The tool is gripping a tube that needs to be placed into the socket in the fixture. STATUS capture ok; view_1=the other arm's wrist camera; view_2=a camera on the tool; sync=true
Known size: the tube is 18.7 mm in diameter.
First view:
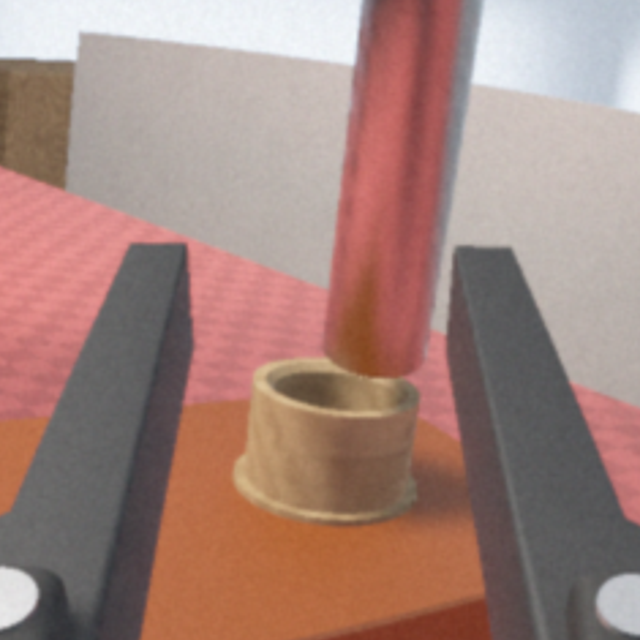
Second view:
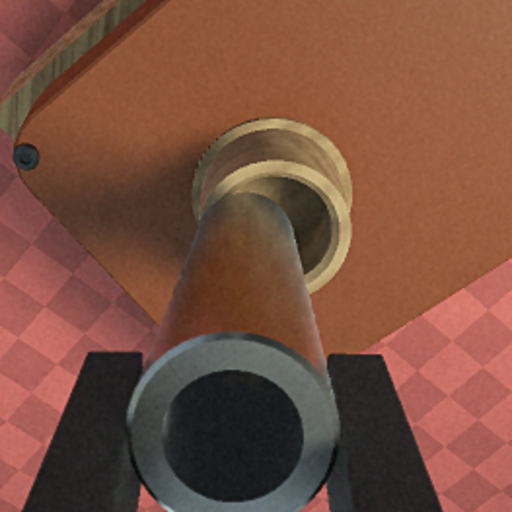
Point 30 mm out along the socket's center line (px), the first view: (357,224)
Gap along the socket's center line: 8.6 mm
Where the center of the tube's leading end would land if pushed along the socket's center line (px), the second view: (245,223)
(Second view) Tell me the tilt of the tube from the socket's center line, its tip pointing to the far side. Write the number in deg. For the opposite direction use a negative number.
16
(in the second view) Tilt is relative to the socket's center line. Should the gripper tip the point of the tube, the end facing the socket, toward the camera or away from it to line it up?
Toward the camera
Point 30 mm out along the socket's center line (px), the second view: (279,307)
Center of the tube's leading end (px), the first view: (374,348)
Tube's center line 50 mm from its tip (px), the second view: (241,298)
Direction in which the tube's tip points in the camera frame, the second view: [0.01, -0.33, 0.94]
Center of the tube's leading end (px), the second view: (245,241)
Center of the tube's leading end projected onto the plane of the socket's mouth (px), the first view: (368,394)
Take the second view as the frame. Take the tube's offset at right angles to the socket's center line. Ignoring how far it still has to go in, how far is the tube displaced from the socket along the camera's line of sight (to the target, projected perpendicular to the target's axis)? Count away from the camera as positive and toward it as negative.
-2.8 mm
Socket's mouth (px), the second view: (274,235)
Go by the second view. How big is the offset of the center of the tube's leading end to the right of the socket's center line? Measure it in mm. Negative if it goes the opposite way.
-5.8
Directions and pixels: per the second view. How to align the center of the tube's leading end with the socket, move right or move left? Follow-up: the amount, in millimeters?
Right, 5.8 mm
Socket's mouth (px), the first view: (337,385)
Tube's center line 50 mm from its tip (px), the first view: (412,80)
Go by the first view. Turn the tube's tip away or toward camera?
toward
